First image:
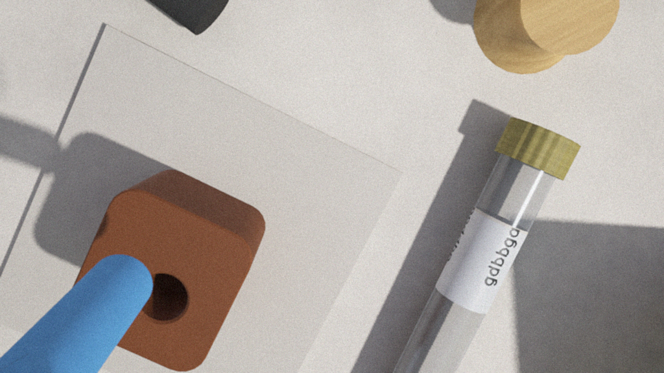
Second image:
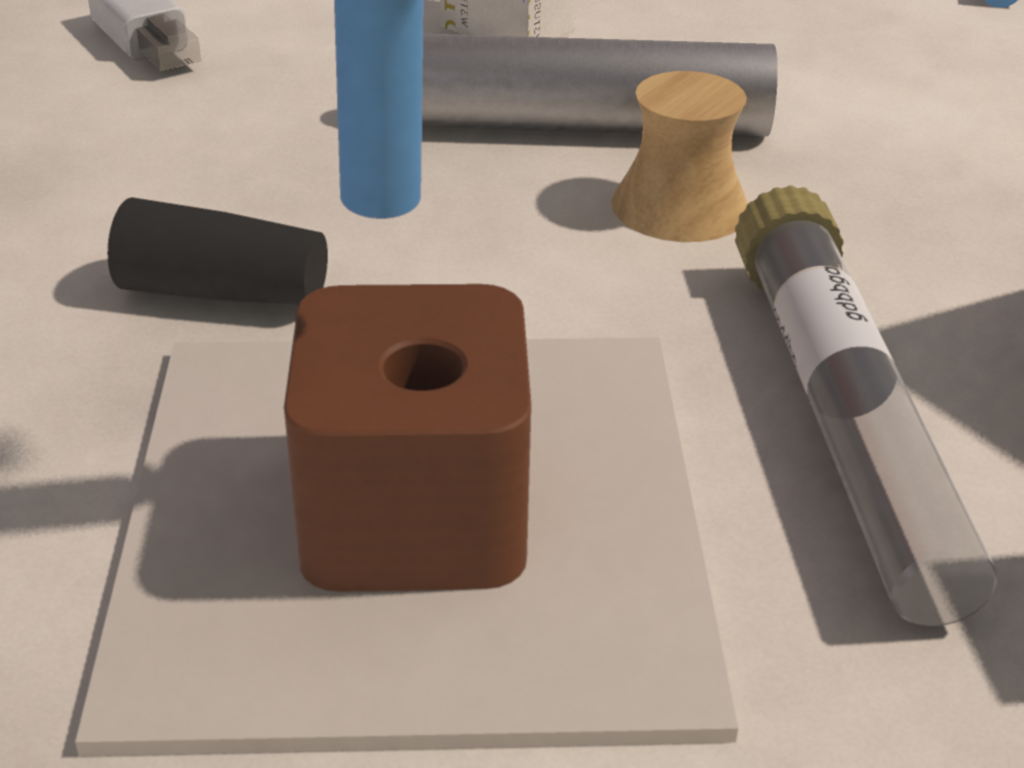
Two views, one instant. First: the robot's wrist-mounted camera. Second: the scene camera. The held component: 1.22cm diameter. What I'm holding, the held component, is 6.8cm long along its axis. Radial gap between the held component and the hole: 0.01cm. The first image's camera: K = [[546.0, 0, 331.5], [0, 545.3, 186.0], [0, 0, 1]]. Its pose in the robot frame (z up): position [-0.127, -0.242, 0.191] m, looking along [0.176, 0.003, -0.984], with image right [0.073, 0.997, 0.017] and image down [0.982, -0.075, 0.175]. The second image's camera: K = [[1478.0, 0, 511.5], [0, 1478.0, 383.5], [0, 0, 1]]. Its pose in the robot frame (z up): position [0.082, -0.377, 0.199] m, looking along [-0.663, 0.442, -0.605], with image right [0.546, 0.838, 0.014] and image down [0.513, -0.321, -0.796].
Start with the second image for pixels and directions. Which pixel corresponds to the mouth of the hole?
(423, 363)

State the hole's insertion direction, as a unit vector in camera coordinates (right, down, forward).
[-0.01, 0.80, 0.60]

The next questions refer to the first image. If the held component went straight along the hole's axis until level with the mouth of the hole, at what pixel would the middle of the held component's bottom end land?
(157, 248)

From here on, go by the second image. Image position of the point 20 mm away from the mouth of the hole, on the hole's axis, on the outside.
(420, 254)

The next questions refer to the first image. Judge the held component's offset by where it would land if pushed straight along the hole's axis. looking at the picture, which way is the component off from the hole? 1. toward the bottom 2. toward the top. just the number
2

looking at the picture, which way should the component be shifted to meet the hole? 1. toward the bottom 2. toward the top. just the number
1

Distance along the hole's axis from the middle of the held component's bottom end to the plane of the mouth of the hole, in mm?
23.6 mm

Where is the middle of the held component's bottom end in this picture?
(121, 282)

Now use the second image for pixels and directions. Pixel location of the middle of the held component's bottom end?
(380, 195)

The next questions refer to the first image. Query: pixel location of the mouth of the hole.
(161, 298)

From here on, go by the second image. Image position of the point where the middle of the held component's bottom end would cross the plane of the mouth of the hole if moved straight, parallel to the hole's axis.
(386, 323)

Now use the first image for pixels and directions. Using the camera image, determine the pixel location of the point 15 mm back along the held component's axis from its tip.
(90, 319)

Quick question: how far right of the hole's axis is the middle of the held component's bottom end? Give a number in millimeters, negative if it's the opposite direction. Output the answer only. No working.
-0.4

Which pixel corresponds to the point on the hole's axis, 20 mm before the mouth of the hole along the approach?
(134, 333)

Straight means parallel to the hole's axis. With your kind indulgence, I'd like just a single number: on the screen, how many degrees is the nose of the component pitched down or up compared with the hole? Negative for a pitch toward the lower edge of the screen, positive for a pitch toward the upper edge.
+5°

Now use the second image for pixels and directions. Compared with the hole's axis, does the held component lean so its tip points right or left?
left

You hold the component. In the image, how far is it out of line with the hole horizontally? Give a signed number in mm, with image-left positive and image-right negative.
+5.6 mm

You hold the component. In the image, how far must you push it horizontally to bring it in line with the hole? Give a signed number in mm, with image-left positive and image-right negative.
-5.6 mm
